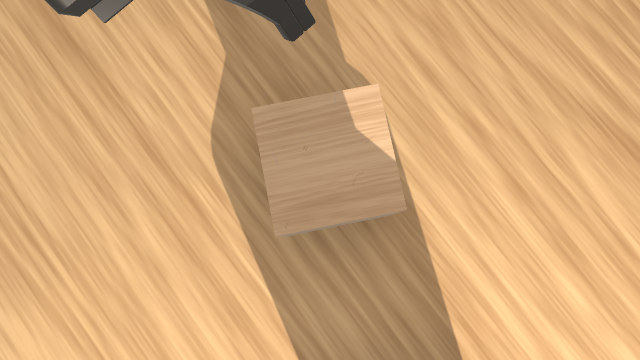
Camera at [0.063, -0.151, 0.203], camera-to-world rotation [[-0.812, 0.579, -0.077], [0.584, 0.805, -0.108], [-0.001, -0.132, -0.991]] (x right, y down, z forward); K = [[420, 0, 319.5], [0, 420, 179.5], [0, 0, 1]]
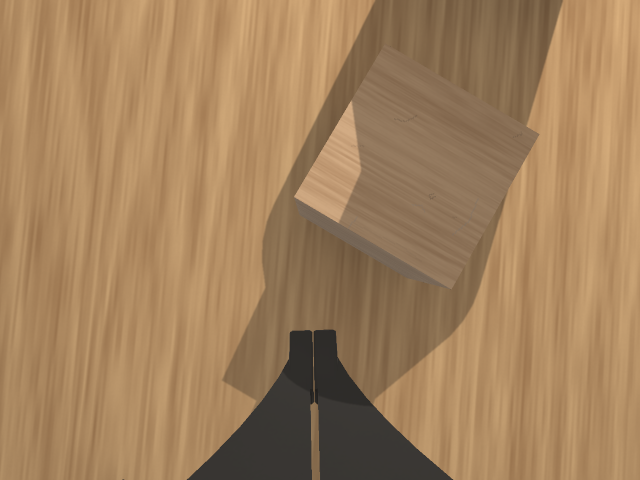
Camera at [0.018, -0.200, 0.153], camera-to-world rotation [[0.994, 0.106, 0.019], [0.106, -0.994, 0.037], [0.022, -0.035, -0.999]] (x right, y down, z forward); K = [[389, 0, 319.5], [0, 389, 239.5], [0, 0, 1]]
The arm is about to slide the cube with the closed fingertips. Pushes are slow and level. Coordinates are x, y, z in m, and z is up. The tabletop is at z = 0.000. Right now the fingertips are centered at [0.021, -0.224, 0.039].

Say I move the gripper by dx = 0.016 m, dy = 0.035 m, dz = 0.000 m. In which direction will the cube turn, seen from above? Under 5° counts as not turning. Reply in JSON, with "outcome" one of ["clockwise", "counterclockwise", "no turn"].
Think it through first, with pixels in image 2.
The push goes from [313, 337] to [379, 224].
In image 2, it goes mostly up.
The center of mass is at [397, 181]. Projected to the push's height, it's at [409, 172].
The push's line passes through the center of mass.
Pushing up, through the center of mass, slides it with almost no turn.
Answer: {"outcome": "no turn"}

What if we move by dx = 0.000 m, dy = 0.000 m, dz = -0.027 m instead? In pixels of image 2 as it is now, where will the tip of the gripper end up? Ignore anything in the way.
[312, 321]

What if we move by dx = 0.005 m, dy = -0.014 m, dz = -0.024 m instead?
[322, 363]

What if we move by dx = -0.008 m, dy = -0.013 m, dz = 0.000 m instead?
[280, 381]
